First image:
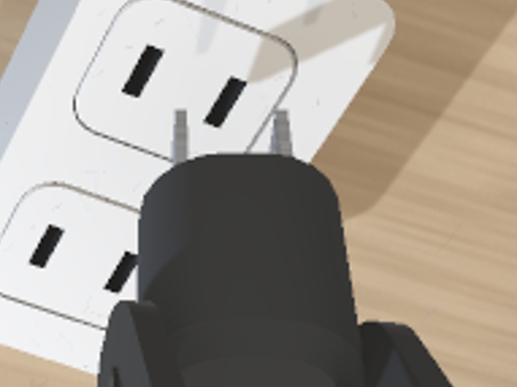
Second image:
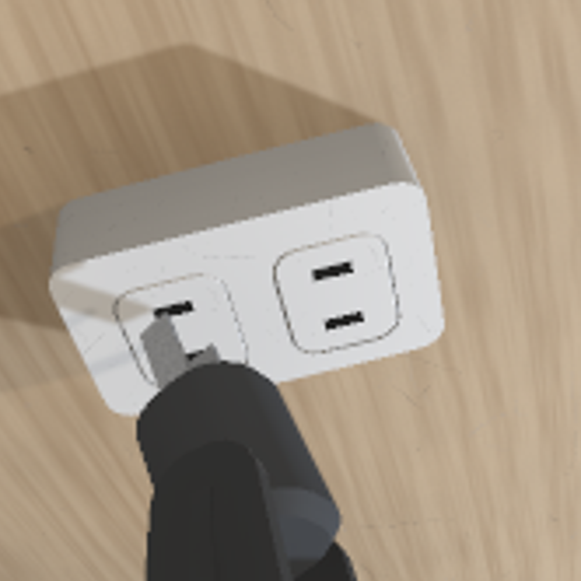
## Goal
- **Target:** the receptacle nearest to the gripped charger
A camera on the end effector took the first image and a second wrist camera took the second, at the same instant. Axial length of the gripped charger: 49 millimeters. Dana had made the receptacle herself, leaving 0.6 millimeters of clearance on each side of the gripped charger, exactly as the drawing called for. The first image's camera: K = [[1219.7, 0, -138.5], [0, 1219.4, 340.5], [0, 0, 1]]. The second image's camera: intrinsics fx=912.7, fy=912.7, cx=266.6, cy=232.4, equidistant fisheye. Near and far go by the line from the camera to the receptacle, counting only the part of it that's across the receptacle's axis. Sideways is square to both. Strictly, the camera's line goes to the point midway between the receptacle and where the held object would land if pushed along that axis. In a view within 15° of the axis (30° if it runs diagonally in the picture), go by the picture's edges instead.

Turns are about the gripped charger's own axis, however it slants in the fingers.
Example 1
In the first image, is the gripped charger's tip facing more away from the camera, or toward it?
Away
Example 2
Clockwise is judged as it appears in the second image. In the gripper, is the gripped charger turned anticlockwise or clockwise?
Anticlockwise
